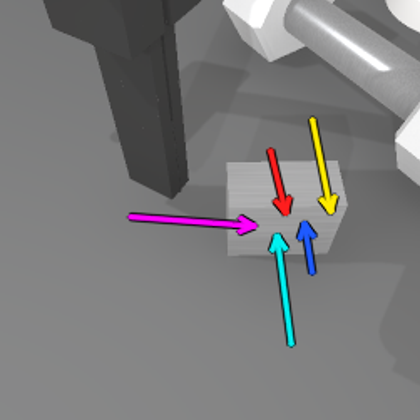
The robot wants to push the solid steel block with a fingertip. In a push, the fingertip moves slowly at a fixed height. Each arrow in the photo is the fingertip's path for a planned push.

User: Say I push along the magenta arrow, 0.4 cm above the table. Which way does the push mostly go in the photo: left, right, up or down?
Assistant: right

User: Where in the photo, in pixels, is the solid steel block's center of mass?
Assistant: [279, 210]

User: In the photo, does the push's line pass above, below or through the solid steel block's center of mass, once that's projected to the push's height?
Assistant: Through it

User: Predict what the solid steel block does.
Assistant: It slides along with almost no turn.
